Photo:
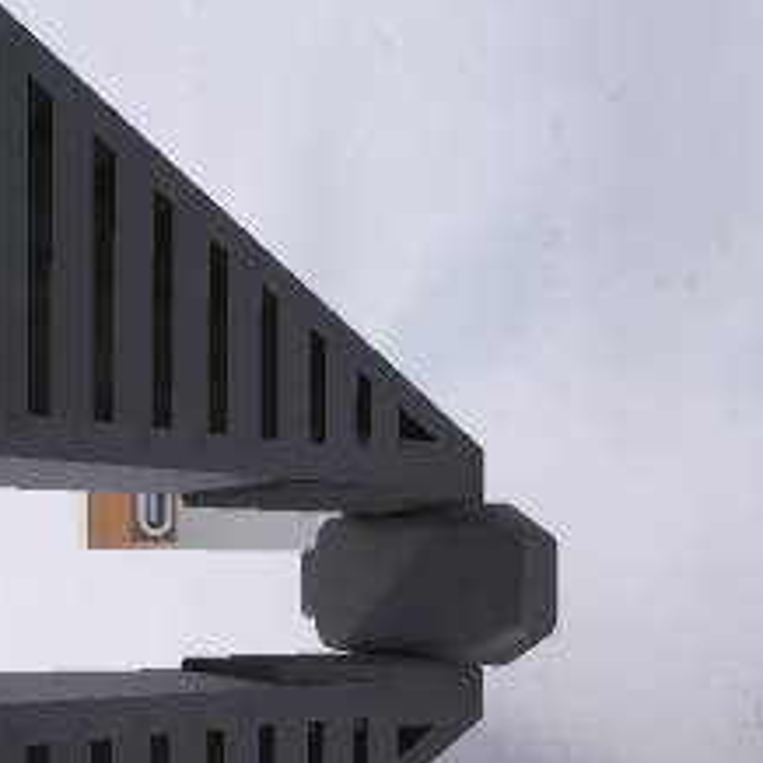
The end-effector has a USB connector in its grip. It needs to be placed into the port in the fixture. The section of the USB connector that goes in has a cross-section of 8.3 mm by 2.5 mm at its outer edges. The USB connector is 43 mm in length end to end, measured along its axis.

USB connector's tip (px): [309, 583]
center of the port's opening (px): [155, 496]
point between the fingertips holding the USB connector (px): [425, 583]
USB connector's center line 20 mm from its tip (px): [400, 583]
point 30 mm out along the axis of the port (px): [256, 482]
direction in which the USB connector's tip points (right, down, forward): [-0.51, -0.02, 0.86]
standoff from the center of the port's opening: 37.6 mm
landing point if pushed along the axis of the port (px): [173, 582]
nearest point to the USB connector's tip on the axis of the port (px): [287, 478]
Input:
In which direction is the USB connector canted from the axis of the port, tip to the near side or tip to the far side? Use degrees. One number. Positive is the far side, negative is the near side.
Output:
2
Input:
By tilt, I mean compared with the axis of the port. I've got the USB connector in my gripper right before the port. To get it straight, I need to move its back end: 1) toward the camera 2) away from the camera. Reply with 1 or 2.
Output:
2
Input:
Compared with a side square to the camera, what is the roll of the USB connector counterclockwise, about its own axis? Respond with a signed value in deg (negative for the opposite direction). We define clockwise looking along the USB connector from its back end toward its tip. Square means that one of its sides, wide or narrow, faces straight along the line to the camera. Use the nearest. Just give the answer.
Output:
0
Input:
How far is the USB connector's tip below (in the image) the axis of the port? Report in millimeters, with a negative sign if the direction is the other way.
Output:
12.1
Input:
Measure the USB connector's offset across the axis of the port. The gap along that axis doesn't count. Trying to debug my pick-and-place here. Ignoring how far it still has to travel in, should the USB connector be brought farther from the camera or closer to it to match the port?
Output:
Closer
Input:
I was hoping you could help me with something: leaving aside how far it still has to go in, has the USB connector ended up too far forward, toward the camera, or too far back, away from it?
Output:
back
